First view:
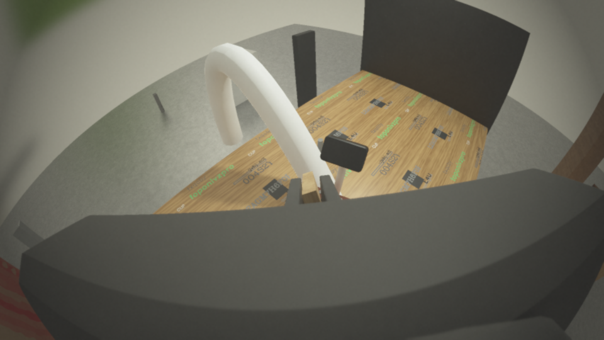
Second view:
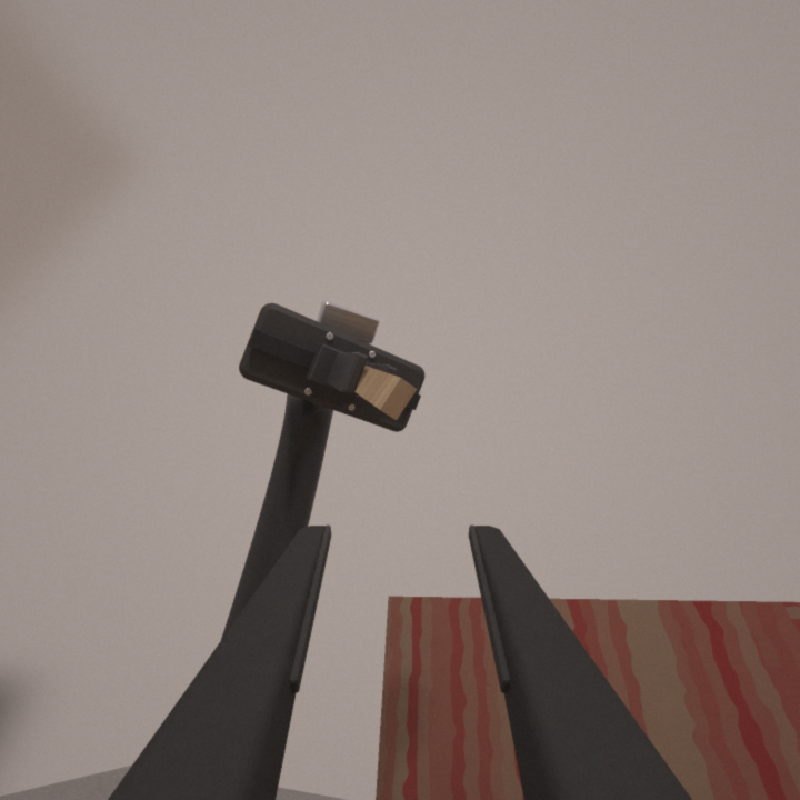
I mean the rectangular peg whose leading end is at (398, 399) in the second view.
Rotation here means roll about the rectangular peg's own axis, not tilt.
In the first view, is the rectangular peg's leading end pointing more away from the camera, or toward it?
Away
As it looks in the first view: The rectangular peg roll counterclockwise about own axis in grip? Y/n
Yes
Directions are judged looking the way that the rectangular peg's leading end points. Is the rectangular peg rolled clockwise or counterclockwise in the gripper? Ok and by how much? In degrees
12° counterclockwise
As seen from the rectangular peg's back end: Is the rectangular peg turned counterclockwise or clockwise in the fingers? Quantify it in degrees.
12° counterclockwise
